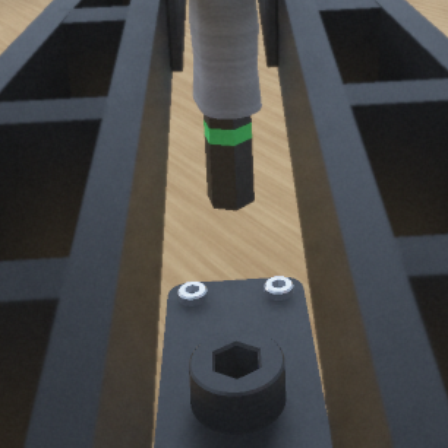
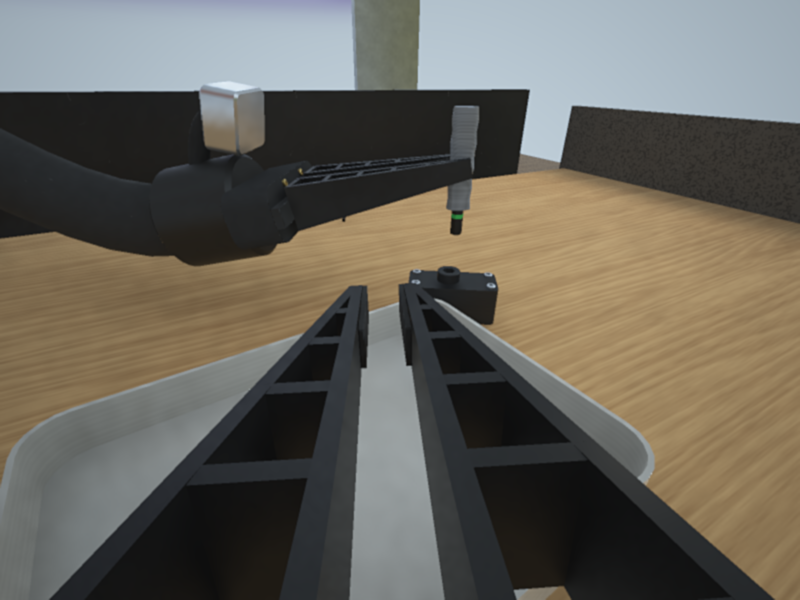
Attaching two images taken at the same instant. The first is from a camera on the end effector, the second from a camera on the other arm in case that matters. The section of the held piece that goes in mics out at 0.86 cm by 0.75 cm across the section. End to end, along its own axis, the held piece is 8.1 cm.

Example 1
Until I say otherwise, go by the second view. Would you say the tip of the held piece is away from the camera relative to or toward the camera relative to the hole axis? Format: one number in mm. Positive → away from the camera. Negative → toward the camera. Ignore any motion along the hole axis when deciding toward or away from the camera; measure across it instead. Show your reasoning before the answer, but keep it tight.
The second view: tip at [455, 233], hole at [448, 270]
The first view: tip at [230, 199], hole at [236, 359]
Let g be the gap along the axis, d the offset away from the second view's camera, and s the offset to the right in the second view
s ≈ 2.7 mm
In the second view it looks 26.4 mm out along the axis: 0.91 g + 0.42 d = 26.4
In the first view it looks 0.3 mm across the axis (right is positive): -1.0 d + 0.07 s = 0.3
Solving: g = 29.1 mm, d = -0.1 mm
Answer: -0.1

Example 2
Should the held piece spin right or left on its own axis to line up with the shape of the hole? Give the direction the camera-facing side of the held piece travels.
Left
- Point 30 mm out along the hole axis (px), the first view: [229, 203]
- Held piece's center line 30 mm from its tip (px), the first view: [223, 35]
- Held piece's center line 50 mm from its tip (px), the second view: [461, 160]
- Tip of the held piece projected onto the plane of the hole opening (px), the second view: [452, 270]
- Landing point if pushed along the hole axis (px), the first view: [237, 349]
